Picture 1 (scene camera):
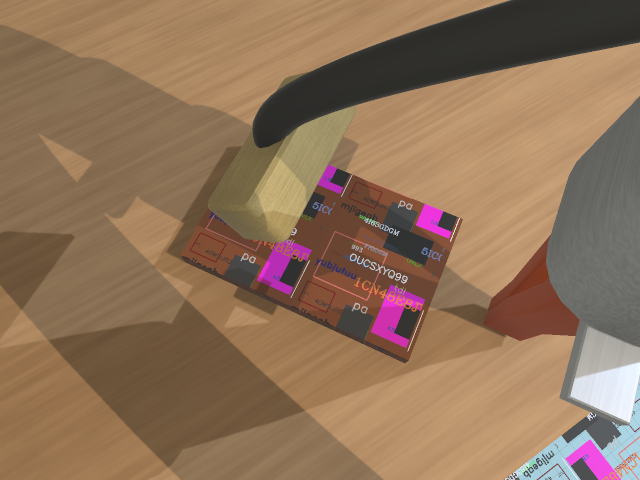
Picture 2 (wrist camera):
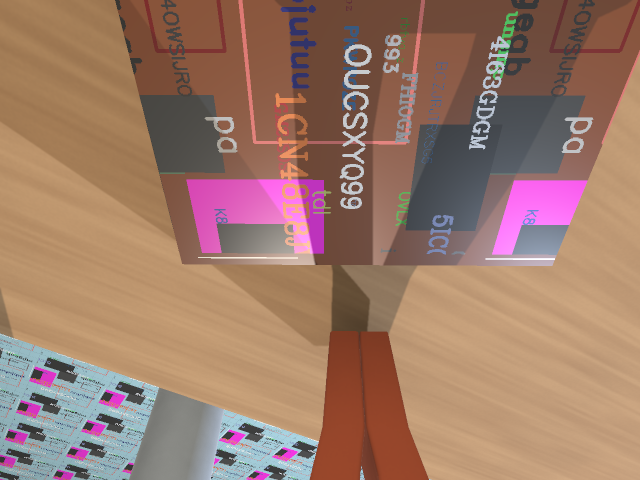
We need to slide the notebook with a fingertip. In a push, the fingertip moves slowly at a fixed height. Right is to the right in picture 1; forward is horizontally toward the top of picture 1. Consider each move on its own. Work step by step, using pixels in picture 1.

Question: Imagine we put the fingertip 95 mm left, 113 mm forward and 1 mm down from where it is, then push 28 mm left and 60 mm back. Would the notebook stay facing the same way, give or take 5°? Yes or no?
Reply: Center of mass: (323, 240)
Path: (333, 144) to (287, 231)
Looking along the push, its line passes 22 mm right of the center of mass.
Pushing on the right turns it counterclockwise.
Answer: No

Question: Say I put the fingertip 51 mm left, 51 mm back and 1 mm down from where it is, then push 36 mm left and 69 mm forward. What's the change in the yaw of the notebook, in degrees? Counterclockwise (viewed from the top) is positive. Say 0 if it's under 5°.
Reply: Center of mass: (323, 240)
Path: (421, 416) to (349, 286)
The line of the push goes through the center of mass.
The fingertip meets that side 52° from head-on, so it slides along it, and the force ends up right of the center of mass.
That turns it counterclockwise.
Answer: 13

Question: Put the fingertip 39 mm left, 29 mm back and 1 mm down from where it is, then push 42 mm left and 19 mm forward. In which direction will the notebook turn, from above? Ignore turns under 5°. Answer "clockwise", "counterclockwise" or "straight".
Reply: Center of mass: (323, 240)
Path: (440, 374) to (360, 337)
Looking along the push, its line passes 43 mm left of the center of mass.
Pushing on the left turns it clockwise.
Answer: clockwise

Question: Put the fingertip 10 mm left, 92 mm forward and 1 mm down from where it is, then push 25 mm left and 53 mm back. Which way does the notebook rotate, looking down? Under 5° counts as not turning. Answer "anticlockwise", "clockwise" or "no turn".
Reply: Center of mass: (323, 240)
Path: (468, 174) to (436, 253)
Looking along the push, its line passes 64 mm left of the center of mass.
Pushing on the left turns it clockwise.
Answer: clockwise
